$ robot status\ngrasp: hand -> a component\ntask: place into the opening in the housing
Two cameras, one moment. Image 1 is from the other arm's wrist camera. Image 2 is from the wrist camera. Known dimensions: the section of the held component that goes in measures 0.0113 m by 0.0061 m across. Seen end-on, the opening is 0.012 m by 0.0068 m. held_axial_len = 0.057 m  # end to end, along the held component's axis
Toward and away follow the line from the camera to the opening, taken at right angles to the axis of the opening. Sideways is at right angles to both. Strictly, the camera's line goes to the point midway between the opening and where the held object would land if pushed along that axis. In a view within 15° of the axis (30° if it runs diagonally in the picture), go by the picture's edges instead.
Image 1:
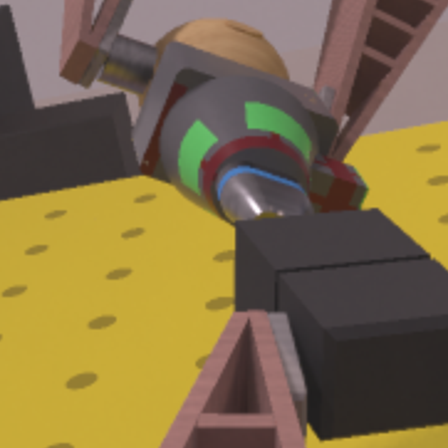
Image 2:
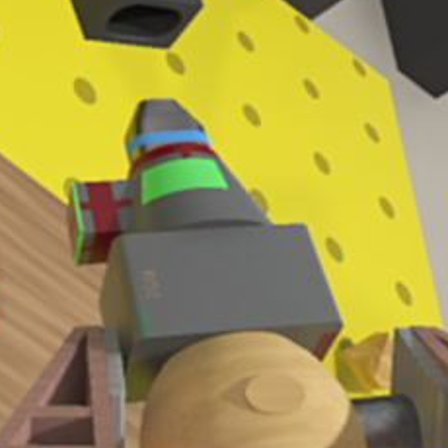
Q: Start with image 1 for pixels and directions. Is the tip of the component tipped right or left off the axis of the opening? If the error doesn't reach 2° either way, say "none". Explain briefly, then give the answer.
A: Tip at (277, 228)
50 mm back along its center line: (212, 88)
If it were straight, that would be at (163, 100)
The difference has a component of 44.4 px right
At about 6.53 px/mm, that's 44.4 / 6.53 = 6.8 mm
Its rear end leans asin(6.8 / 50) = 8° that way, so its tip points left
Answer: left
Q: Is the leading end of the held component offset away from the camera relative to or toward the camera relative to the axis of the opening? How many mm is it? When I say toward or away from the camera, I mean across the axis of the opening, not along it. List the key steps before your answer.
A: Image 1: tip at (277, 228), opening at (305, 261)
Image 2: tip at (156, 106), opening at (144, 23)
Let g be the gap along the axis, d the offset away from image 1's camera, and s the offset to the right in image 1
s ≈ 0.1 mm
In image 1 it looks 4.8 mm out along the axis: 0.53 g - 0.85 d = 4.8
In image 2 it looks 11.2 mm out along the axis: 0.81 g + 0.05 d - 0.58 s = 11.2
Solving: g = 13.7 mm, d = 2.9 mm
Answer: away, 2.9 mm
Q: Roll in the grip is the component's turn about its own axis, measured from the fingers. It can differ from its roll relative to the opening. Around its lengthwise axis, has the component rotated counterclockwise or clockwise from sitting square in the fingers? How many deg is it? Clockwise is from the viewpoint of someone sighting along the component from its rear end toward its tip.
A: clockwise, 6°
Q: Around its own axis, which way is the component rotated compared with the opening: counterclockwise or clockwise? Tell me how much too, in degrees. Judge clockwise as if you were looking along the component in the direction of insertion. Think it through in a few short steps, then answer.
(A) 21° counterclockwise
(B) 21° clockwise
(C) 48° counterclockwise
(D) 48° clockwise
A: Across its tip, its midline runs from (271, 240) to (282, 215)
Matched to the opening, that would run from (276, 241) to (277, 214)
So it's rolled about 21° counterclockwise
Answer: A
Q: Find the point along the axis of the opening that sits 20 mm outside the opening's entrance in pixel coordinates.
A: (243, 191)
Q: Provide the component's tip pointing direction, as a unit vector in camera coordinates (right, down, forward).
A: [0.07, 0.20, -0.98]
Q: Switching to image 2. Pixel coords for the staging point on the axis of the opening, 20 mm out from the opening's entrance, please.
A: (191, 134)
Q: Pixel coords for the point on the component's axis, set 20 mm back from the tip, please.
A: (189, 228)
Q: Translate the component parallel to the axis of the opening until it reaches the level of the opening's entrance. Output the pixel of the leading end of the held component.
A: (126, 31)
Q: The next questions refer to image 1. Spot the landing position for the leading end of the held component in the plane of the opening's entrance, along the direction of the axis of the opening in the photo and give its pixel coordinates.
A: (323, 279)
